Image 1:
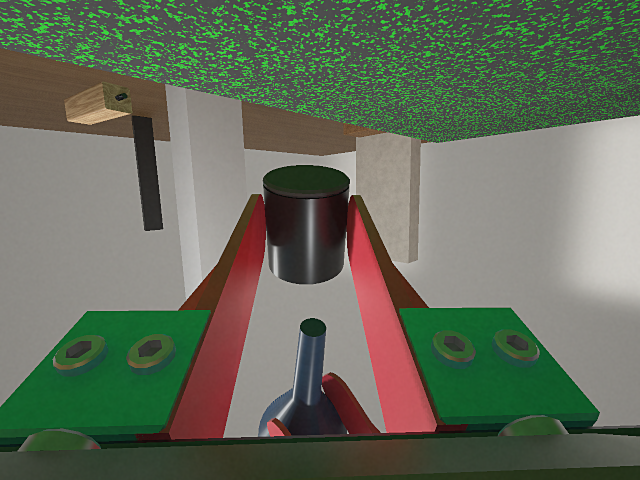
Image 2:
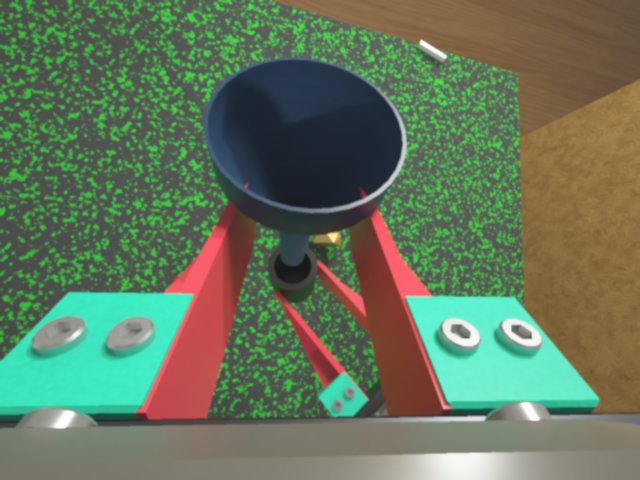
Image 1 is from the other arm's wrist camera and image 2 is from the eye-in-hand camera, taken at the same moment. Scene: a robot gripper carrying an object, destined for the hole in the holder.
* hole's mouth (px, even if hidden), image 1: [306, 261]
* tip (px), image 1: [313, 327]
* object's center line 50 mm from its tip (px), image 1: [305, 408]
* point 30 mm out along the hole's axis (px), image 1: [306, 323]
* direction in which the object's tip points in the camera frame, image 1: [0.09, -0.89, -0.45]
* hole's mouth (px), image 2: [292, 265]
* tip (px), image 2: [292, 255]
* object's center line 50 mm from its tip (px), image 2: [300, 192]
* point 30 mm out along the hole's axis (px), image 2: [291, 243]
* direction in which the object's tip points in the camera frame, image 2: [-0.14, 0.41, 0.90]
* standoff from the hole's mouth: 28.1 mm
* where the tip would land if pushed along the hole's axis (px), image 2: [293, 274]
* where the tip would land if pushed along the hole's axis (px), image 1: [314, 267]

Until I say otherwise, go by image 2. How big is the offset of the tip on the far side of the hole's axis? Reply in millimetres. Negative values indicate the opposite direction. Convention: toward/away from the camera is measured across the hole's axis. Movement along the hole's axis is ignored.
-4.8

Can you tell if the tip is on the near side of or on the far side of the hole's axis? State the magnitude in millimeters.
near side, 4.8 mm
